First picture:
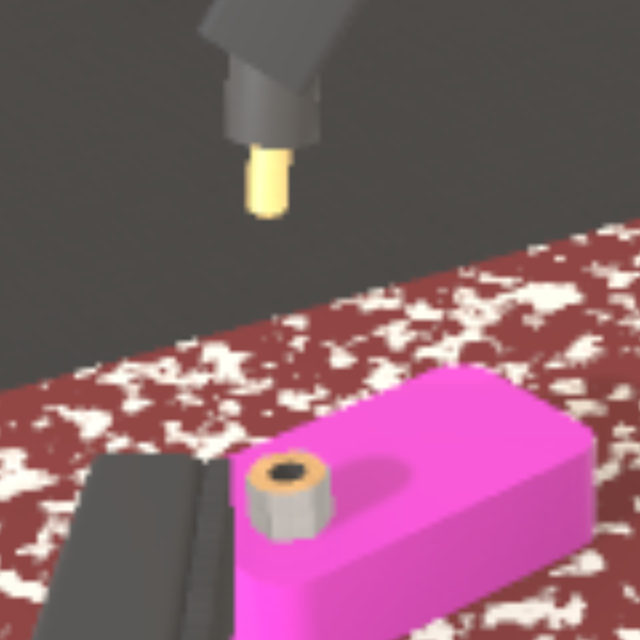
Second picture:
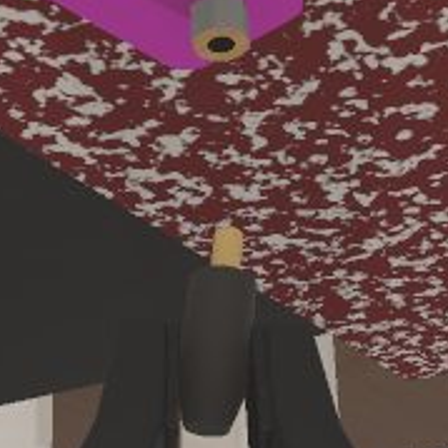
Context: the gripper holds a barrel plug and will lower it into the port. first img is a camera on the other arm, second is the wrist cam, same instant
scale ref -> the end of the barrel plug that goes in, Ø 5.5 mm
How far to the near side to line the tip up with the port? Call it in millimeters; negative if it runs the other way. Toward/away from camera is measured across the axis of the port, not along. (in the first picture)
0
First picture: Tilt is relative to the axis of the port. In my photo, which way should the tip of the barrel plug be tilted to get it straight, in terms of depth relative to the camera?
Away from the camera
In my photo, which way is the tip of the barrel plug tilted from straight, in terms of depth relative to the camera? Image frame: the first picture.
Toward the camera
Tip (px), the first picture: (266, 213)
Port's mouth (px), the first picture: (287, 472)
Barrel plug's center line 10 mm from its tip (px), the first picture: (270, 143)
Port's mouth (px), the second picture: (221, 44)
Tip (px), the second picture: (229, 231)
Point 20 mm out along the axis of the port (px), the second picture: (224, 130)
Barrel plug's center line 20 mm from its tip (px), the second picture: (218, 324)
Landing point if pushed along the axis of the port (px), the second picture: (221, 42)
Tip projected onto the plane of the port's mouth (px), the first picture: (293, 472)
